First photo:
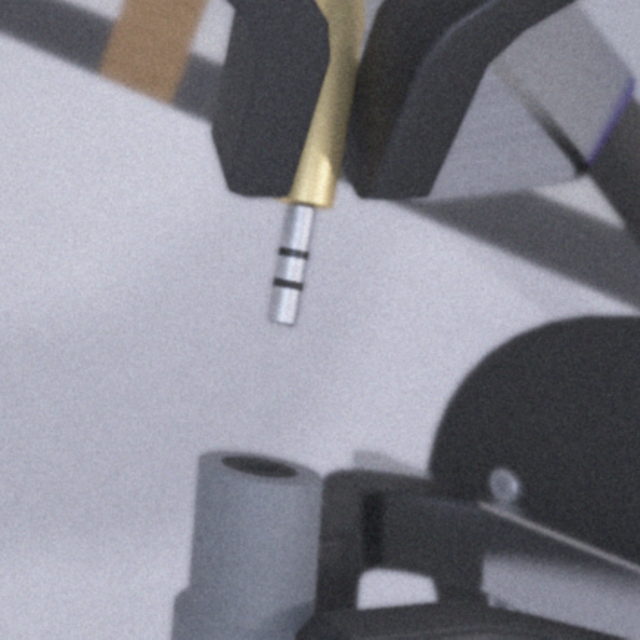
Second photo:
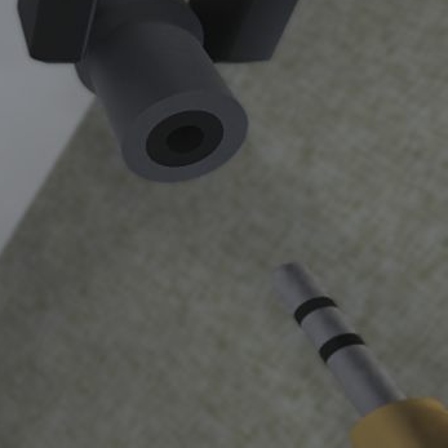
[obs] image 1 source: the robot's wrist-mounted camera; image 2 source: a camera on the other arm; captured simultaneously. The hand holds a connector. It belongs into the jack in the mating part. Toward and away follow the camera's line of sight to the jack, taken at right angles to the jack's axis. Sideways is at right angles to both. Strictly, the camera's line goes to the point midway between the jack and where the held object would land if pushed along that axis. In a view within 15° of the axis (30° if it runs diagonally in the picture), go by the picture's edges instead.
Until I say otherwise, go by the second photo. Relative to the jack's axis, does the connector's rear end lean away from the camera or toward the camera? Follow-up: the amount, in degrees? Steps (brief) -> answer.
Tip at (286,271)
10 mm back along its center line: (359,373)
If it were straight, that would be at (348,379)
The difference has a component of 2.3 px toward the camera
At about 5.83 px/mm, that's 2.3 / 5.83 = 0.4 mm
Its rear end leans asin(0.4 / 10) = 2° that way, so its tip points away from the camera
Answer: 2° toward
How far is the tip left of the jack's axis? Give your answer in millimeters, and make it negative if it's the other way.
-2.4
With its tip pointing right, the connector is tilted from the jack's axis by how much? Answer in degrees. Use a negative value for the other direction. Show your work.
Tip at (286,271)
10 mm back along its center line: (359,373)
If it were straight, that would be at (348,379)
The difference has a component of 12.4 px right
At about 13.73 px/mm, that's 12.4 / 13.73 = 0.9 mm
Its rear end leans asin(0.9 / 10) = 5° that way, so its tip points left
Answer: -5
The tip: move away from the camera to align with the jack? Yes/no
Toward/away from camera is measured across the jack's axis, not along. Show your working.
The second photo: tip at (286,271), jack at (184,139)
The first photo: tip at (280,325), jack at (259,466)
Let g be the gap along the axis, d the offset away from the second photo's camera, and s the offset to the right in the second photo
s ≈ 2.4 mm
In the second photo it looks 14.2 mm out along the axis: 0.75 g + 0.66 d - 0.01 s = 14.2
In the first photo it looks 15.4 mm out along the axis: 0.97 g - 0.21 d - 0.08 s = 15.4
Solving: g = 16.6 mm, d = 2.6 mm
Answer: no
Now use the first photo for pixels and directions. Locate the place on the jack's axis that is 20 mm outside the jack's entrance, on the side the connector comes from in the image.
(271,293)
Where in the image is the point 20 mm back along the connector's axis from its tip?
(311,152)
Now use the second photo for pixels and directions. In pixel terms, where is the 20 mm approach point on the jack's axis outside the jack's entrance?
(269,299)
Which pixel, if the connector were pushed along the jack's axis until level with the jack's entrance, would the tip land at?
(213,145)
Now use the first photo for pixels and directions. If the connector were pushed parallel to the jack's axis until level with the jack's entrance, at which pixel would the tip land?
(269,476)
